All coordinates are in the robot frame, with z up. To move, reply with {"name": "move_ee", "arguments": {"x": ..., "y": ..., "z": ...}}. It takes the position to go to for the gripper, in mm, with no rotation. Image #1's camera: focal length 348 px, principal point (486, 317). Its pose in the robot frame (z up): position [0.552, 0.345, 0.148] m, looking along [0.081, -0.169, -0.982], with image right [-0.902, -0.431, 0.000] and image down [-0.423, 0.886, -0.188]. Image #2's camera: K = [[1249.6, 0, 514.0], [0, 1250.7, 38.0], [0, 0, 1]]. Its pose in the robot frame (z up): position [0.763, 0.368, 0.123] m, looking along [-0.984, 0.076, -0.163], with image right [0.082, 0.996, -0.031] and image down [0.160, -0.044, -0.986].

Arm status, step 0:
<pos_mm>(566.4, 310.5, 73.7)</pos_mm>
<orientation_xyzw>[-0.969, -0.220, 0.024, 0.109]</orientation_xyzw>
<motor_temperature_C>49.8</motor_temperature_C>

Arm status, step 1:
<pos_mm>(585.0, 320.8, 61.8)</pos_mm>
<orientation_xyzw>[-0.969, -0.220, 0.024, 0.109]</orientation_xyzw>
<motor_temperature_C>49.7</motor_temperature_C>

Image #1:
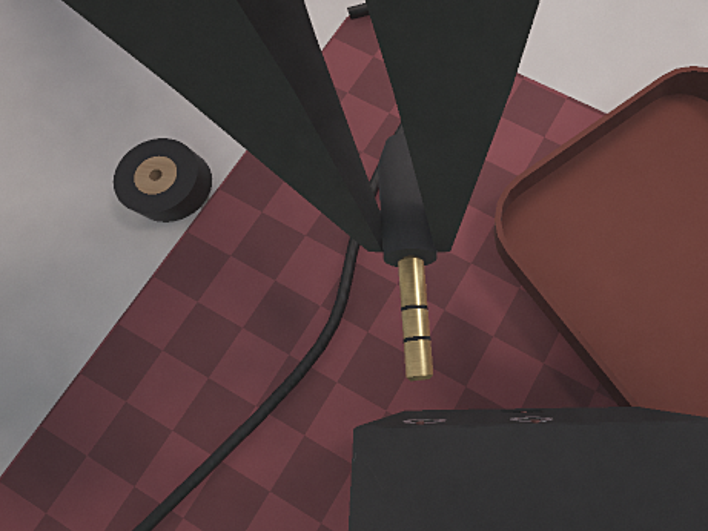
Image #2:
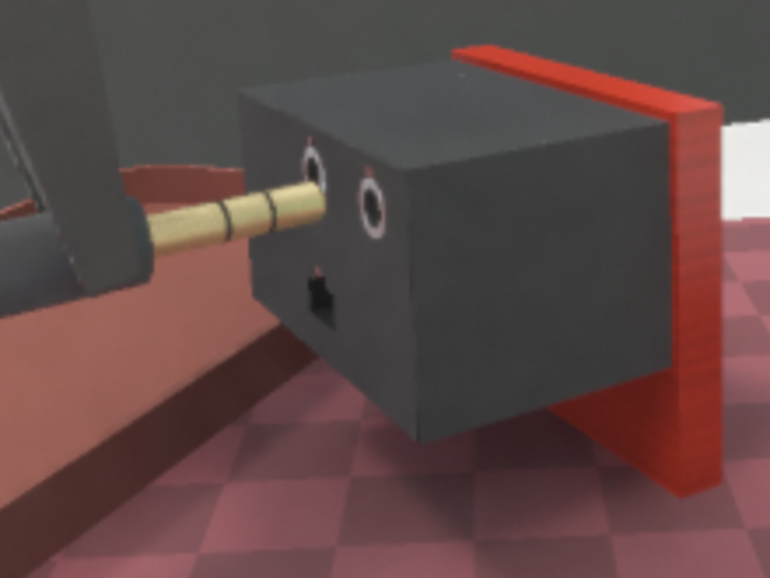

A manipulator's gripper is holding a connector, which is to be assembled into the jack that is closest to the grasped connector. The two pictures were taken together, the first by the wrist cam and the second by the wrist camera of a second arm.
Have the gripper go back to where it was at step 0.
{"name": "move_ee", "arguments": {"x": 566.4, "y": 310.5, "z": 73.7}}

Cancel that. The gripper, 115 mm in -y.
{"name": "move_ee", "arguments": {"x": 585.0, "y": 205.8, "z": 61.8}}
